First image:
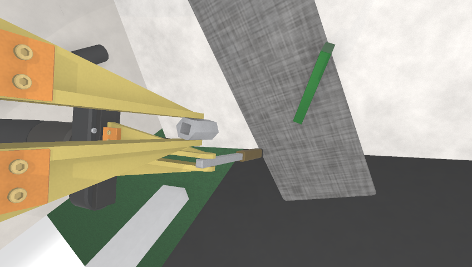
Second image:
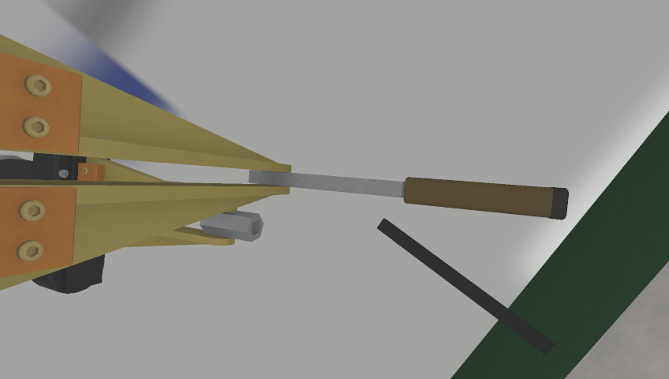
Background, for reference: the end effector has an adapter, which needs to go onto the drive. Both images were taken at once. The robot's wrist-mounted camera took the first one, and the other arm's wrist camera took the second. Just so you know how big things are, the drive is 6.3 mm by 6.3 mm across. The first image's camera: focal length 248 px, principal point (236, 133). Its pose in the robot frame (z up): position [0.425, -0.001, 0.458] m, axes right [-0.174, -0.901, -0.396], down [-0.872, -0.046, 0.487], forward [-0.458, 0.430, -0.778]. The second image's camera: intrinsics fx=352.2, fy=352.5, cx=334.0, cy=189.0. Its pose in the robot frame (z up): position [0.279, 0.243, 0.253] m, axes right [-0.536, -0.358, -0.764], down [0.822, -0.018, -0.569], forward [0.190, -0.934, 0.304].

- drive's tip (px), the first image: (198, 163)
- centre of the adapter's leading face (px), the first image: (210, 129)
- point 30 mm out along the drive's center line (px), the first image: (171, 168)
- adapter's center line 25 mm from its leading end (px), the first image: (190, 128)
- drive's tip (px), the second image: (251, 176)
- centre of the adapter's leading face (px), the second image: (255, 227)
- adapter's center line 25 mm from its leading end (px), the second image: (216, 221)
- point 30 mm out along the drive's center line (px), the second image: (201, 171)
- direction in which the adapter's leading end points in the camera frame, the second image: [0.92, 0.09, -0.38]
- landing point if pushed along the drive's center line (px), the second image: (258, 228)
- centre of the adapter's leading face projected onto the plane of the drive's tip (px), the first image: (211, 129)
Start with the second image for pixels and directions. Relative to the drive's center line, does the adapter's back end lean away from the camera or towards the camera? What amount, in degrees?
away, 2 degrees
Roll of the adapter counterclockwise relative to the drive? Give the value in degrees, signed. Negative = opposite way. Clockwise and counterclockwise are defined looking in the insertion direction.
-12
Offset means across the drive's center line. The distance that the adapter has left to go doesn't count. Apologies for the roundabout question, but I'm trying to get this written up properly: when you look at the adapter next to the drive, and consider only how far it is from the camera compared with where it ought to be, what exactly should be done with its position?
Move it closer to the camera
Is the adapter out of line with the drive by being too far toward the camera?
No
